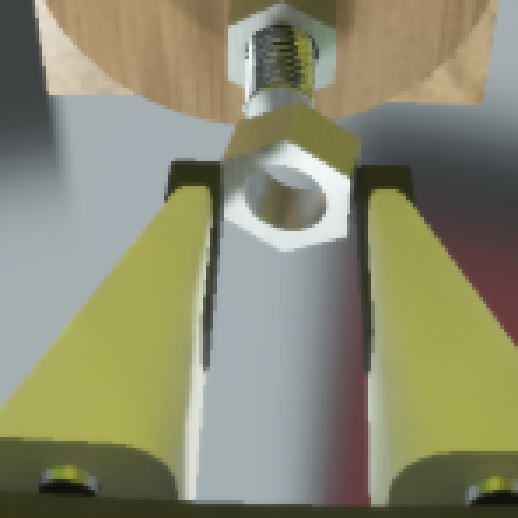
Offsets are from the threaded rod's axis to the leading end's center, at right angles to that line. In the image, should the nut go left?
Yes
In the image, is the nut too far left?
No
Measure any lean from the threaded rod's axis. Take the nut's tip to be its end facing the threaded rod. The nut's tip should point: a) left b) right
a
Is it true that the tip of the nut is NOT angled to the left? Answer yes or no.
yes
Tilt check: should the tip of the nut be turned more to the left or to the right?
left
